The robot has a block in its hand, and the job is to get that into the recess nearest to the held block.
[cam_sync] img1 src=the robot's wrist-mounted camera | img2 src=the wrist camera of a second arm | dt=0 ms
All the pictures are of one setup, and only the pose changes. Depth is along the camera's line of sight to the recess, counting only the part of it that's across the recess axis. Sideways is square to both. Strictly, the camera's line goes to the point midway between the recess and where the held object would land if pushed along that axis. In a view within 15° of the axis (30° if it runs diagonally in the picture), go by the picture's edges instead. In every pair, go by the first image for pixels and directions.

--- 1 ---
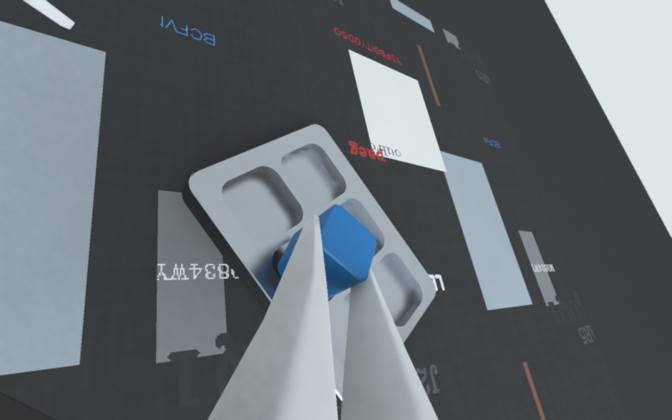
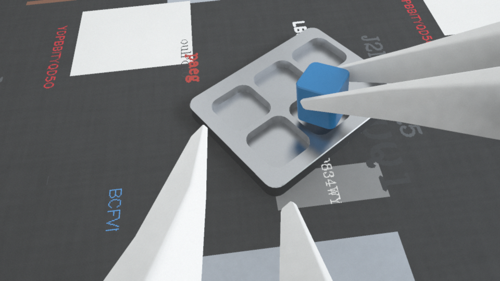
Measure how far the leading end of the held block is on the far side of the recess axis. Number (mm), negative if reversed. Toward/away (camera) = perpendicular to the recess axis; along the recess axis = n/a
-4.5
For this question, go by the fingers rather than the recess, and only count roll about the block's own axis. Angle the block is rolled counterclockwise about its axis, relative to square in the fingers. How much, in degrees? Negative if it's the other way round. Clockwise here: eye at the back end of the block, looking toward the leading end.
0
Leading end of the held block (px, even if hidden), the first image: (307, 266)

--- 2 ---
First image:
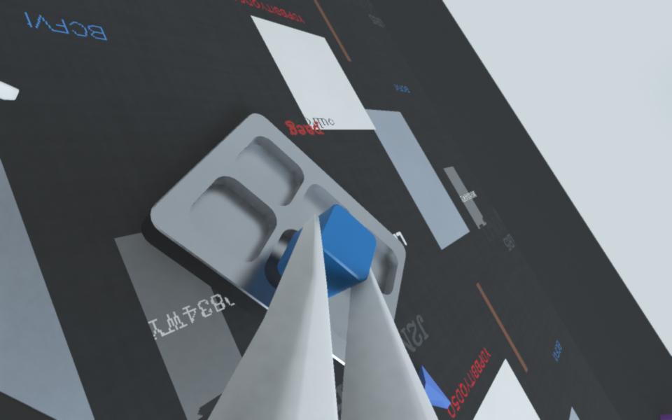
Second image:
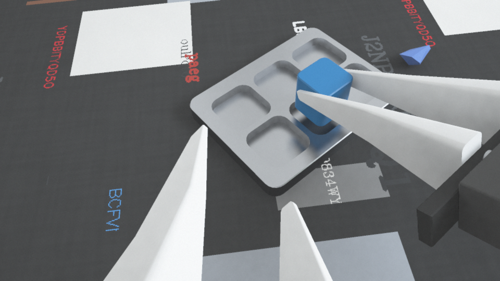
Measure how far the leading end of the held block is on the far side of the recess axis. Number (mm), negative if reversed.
0.0
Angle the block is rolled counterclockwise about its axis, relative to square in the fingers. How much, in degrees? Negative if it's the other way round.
0
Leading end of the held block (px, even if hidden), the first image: (307, 266)

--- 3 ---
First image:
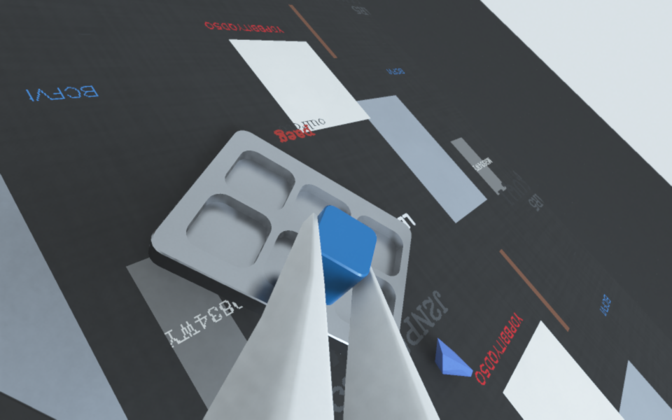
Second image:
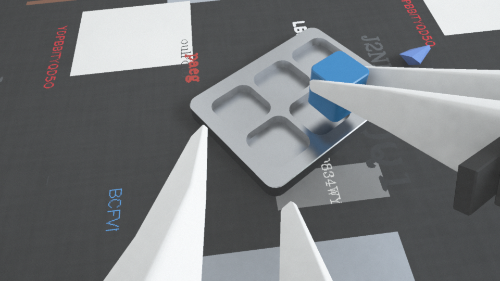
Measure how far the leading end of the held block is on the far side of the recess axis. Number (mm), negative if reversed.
-5.6
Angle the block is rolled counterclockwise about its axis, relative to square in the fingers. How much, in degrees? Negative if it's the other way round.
+2
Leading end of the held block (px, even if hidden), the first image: (314, 271)

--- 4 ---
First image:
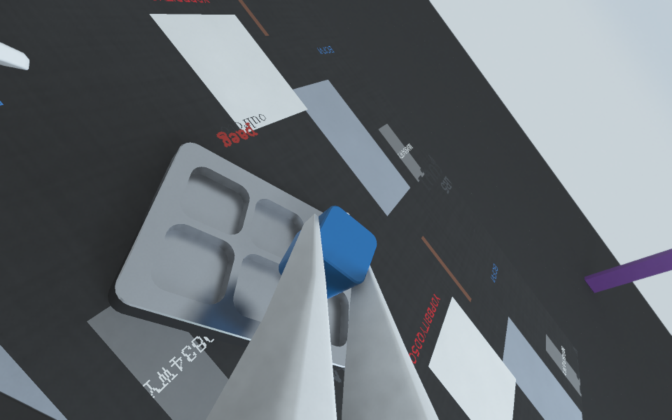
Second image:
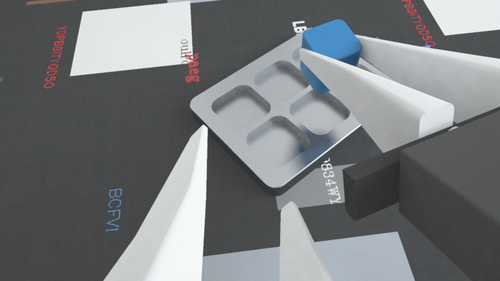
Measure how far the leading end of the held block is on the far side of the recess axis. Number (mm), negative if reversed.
+2.4
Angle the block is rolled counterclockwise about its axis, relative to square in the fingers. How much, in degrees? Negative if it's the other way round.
0
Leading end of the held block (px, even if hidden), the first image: (310, 266)

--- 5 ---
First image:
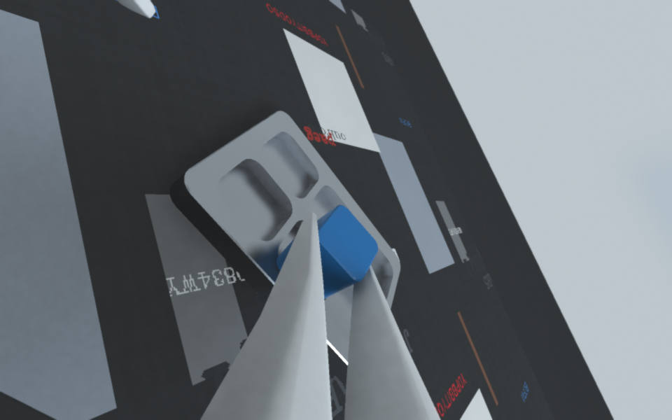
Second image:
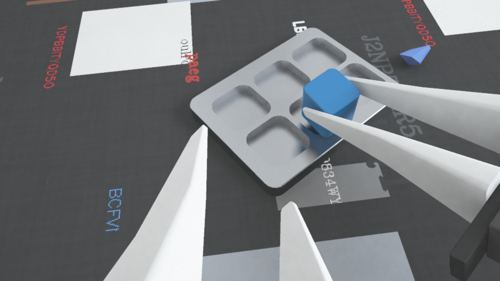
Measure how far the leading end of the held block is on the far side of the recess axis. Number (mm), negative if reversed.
-6.8
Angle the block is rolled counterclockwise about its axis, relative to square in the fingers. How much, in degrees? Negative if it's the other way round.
-11
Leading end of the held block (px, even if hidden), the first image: (307, 266)
